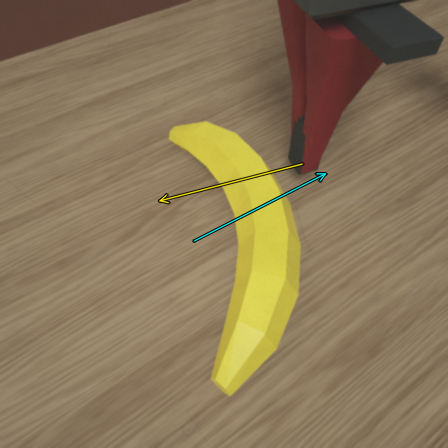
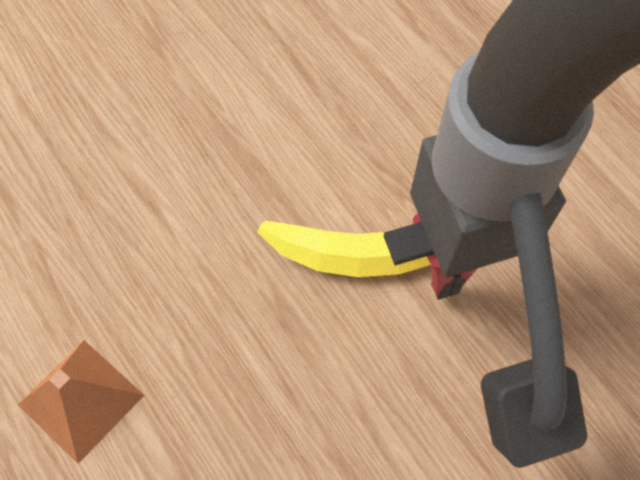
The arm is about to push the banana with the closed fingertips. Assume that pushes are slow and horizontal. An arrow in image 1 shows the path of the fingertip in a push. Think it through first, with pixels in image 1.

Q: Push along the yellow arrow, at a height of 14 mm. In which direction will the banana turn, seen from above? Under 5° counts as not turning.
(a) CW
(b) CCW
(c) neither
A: Center of mass: (245, 212)
Path: (302, 164) to (160, 200)
Looking along the push, its line passes 21 mm right of the center of mass.
Pushing on the right turns it counterclockwise.
Answer: b
